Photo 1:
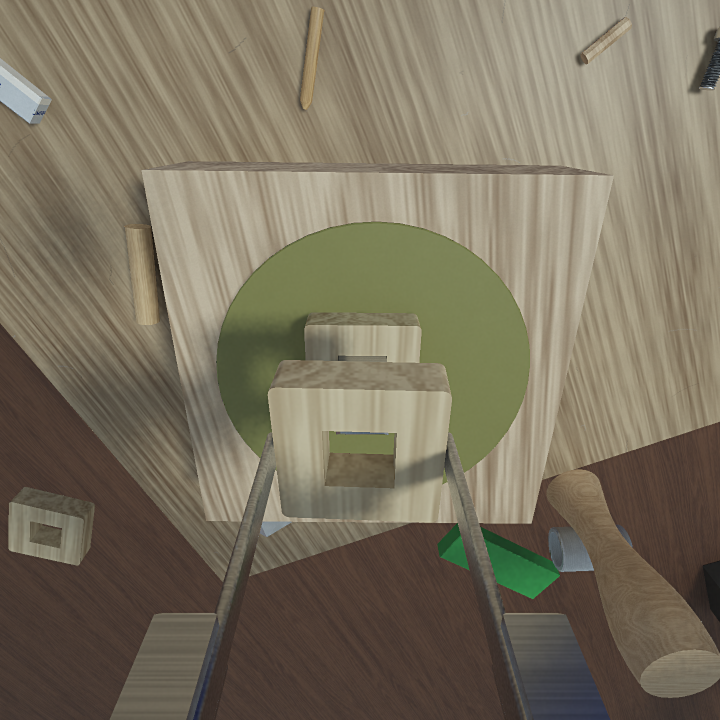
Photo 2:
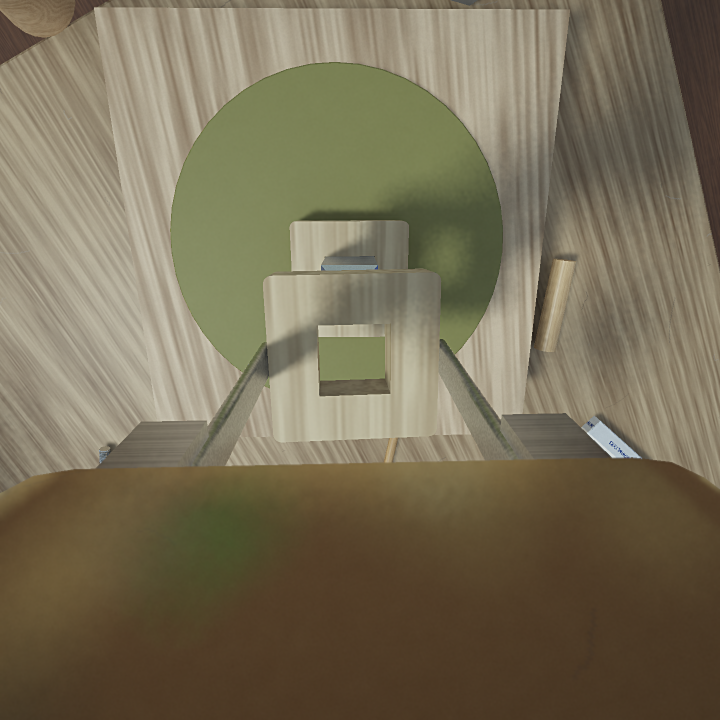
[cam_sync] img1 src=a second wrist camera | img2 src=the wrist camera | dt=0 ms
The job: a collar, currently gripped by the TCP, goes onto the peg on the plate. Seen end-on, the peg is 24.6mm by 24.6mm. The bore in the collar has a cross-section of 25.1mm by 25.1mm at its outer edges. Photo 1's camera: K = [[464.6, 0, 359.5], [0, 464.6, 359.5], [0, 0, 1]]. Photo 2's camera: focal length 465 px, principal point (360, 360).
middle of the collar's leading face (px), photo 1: (361, 428)
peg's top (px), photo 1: (362, 415)
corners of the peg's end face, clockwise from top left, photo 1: (339, 395), (386, 396), (384, 434), (340, 433)
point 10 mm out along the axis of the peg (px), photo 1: (362, 427)
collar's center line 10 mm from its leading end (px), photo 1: (360, 445)
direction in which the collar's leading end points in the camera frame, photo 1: [0.05, -0.49, 0.87]
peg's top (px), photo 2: (349, 294)
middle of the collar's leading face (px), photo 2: (352, 348)
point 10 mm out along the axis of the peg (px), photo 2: (349, 298)
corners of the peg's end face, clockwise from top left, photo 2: (325, 270), (373, 270), (373, 317), (326, 317)
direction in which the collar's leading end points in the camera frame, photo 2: [-0.06, -0.26, 0.96]
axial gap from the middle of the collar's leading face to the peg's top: 32 mm
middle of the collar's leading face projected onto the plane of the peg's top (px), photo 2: (351, 327)
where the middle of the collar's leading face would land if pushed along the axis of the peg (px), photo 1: (361, 386)
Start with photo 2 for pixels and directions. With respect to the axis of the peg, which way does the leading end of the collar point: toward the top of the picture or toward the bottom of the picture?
down
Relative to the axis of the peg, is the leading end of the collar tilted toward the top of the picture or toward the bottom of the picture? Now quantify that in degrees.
3° down
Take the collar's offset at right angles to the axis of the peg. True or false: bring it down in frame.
False
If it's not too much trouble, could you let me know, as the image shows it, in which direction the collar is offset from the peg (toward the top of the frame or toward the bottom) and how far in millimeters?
Toward the bottom of the frame, 15 mm
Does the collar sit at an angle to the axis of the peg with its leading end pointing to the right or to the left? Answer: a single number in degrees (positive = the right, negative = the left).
-3
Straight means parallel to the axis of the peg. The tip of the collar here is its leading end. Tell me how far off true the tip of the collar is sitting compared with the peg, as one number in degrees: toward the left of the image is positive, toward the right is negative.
3°
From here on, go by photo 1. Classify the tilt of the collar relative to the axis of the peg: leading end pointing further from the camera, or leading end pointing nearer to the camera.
nearer
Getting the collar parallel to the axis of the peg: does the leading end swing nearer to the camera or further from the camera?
further
